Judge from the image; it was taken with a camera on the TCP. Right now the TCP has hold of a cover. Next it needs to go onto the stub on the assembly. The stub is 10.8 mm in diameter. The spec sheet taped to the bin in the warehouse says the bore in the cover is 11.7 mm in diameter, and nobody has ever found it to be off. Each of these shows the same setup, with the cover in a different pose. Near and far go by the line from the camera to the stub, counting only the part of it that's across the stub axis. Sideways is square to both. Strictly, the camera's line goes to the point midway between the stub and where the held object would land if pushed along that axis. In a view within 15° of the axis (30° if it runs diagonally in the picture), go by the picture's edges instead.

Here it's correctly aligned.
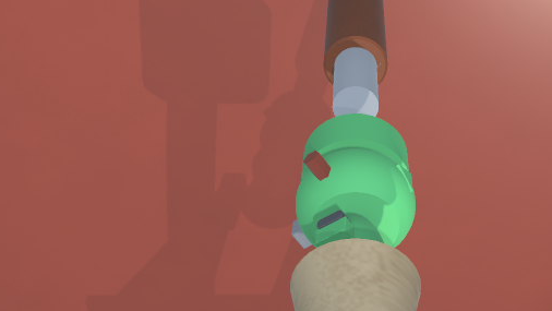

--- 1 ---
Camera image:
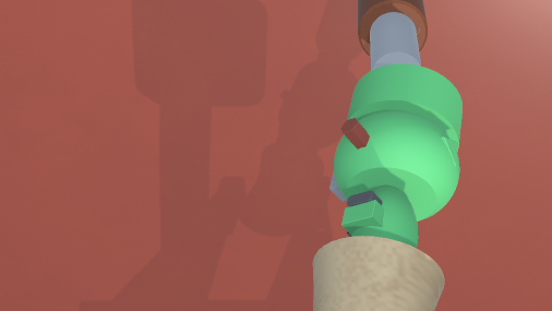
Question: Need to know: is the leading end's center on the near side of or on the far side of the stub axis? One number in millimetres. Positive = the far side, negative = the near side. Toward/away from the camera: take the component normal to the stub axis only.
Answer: -0.6
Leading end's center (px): (407, 104)
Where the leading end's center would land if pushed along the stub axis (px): (403, 71)
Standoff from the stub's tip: 13.5 mm

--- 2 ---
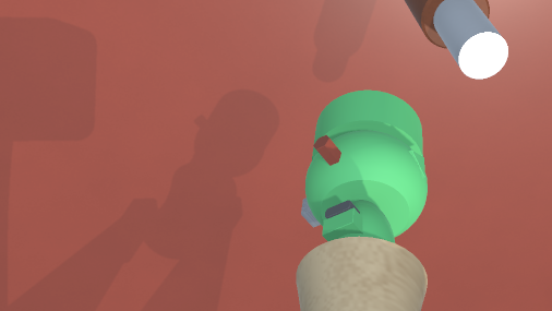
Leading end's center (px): (369, 132)
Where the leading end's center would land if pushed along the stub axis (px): (362, 115)
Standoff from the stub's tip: 7.2 mm

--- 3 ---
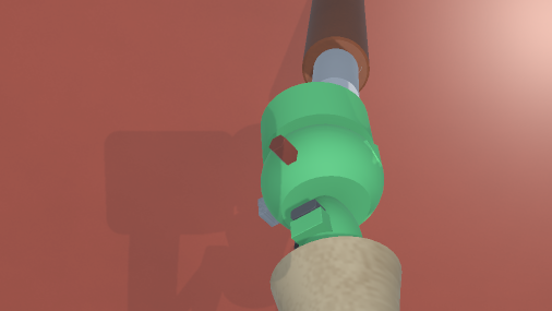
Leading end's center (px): (314, 123)
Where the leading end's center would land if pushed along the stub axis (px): (316, 100)
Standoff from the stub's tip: 13.1 mm

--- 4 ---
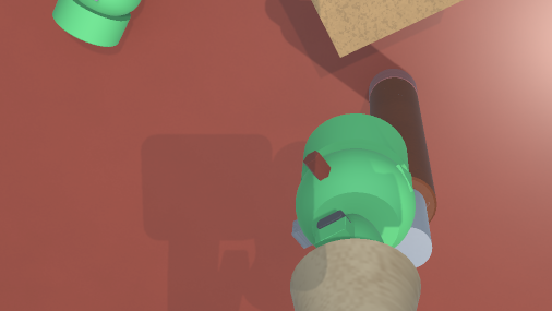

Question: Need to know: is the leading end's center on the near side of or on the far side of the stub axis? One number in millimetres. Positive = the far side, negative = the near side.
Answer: -23.9
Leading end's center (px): (355, 157)
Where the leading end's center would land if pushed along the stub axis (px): (355, 153)
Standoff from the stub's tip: 2.0 mm

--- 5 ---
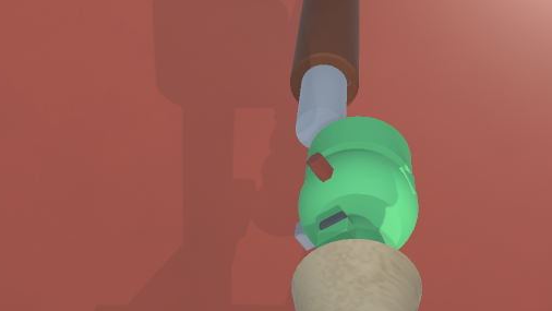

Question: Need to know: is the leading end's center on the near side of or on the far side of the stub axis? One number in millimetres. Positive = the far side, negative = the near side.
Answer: +3.2
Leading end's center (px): (359, 160)
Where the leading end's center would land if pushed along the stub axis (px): (359, 144)
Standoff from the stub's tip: 6.4 mm

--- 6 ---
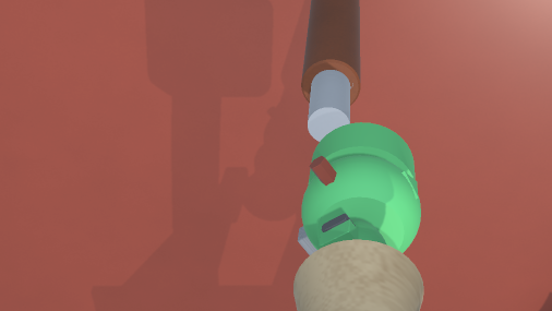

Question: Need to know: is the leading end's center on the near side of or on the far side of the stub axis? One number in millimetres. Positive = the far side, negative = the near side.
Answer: -10.2
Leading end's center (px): (362, 167)
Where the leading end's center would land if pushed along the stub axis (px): (361, 91)
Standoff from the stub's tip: 33.1 mm

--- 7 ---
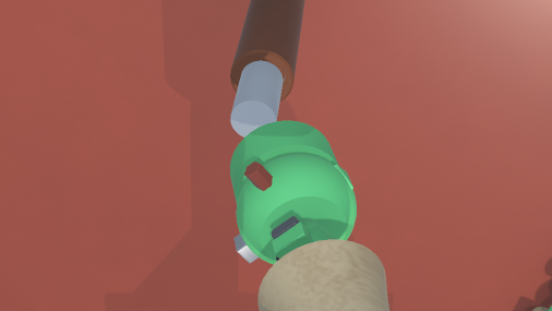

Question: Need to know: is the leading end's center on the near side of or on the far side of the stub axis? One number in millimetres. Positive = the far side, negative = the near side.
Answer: -4.8
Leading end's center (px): (282, 165)
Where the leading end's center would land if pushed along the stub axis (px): (289, 109)
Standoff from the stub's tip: 23.3 mm
